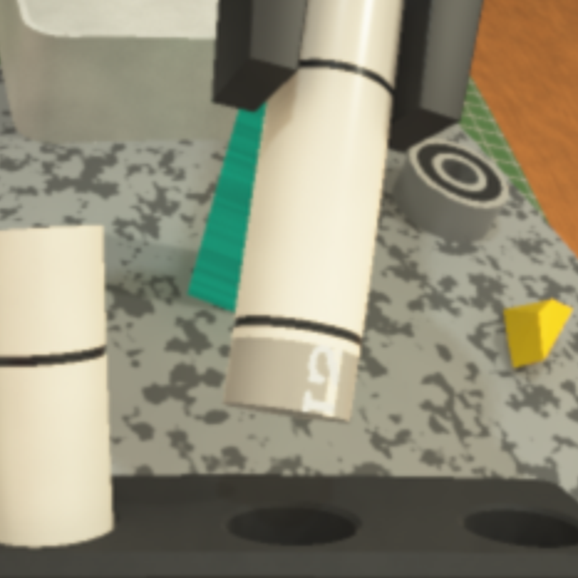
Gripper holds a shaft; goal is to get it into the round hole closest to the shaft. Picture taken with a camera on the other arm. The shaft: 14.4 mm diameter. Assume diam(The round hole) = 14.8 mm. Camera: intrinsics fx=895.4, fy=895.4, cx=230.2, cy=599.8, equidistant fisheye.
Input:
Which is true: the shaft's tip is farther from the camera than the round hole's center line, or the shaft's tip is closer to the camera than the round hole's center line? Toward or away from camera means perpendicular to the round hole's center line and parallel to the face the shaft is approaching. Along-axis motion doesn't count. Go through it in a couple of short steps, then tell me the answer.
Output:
Leading end at (286, 412), round hole at (291, 521)
Gap along the axis ≈ 12.0 mm
Pushed straight in, it lands at (284, 514)
Its miss has a component of 7.0 px farther from the camera
Scale that way ≈ 2.73 px/mm
Offset = 7.0 / 2.73 = 2.6 mm
Final answer: farther
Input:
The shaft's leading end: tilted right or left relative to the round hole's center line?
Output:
left
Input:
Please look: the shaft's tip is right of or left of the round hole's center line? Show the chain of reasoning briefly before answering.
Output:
Leading end at (286, 412), round hole at (291, 521)
Gap along the axis ≈ 12.0 mm
Pushed straight in, it lands at (284, 514)
Its miss has a component of 7.6 px left
Scale that way ≈ 8.73 px/mm
Offset = 7.6 / 8.73 = 0.9 mm
Final answer: left
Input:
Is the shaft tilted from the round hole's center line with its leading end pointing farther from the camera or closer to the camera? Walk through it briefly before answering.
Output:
If it were straight, the shaft would be seen about 78° from end-on
It's seen about 93° from end-on
Its rear end leans 93 - 78 = 15° farther from the camera, so its leading end points closer to the camera
Final answer: closer
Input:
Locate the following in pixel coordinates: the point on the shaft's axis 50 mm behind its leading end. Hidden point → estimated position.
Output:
(341, 14)
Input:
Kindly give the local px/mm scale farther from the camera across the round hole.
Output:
2.8
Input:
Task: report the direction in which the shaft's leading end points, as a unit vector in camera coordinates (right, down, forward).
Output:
[-0.14, 0.98, 0.16]
